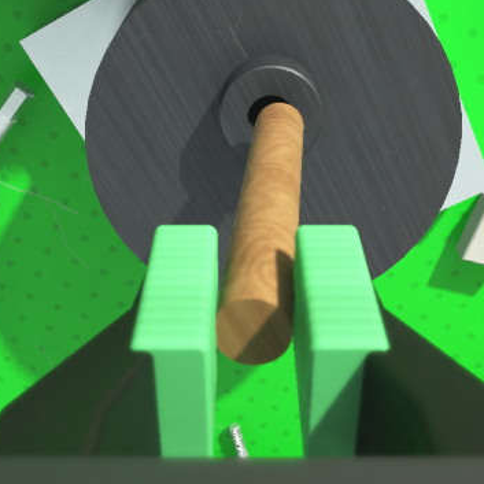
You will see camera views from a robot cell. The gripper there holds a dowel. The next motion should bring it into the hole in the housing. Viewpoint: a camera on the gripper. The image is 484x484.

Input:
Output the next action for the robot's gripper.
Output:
Swing the dowel's rear end 5° right, pivoting on its tip. Move the dowel 1.8 mm left. Then push it straight in.

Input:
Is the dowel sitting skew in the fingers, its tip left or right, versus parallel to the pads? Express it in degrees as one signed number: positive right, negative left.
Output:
5

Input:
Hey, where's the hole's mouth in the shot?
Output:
x=270, y=118

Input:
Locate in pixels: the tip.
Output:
x=279, y=126

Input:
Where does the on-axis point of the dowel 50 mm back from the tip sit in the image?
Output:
x=266, y=225

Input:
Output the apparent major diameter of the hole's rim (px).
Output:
47 px

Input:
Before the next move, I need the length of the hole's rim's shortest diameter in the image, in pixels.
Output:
45 px

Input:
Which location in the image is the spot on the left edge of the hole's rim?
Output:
x=247, y=121

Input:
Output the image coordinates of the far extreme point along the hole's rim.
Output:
x=273, y=140

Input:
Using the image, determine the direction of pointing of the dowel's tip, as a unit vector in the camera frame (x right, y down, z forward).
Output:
[0.08, -0.52, 0.85]

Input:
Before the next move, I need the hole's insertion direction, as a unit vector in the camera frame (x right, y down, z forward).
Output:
[-0.01, -0.53, 0.85]

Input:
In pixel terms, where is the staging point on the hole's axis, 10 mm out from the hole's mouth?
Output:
x=272, y=133

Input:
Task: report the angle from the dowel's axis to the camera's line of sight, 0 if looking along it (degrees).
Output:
19°

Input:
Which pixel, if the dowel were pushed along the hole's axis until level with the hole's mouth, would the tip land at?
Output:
x=278, y=116

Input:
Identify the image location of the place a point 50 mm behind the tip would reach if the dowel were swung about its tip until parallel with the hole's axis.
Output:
x=293, y=226
